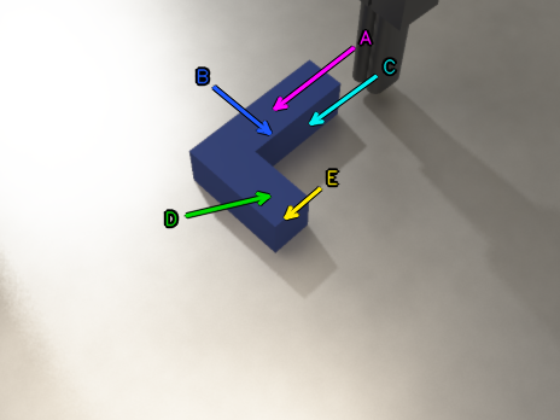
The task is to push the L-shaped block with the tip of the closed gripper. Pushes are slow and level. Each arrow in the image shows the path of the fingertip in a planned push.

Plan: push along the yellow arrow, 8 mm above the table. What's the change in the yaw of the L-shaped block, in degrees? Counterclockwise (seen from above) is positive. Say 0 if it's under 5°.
-20
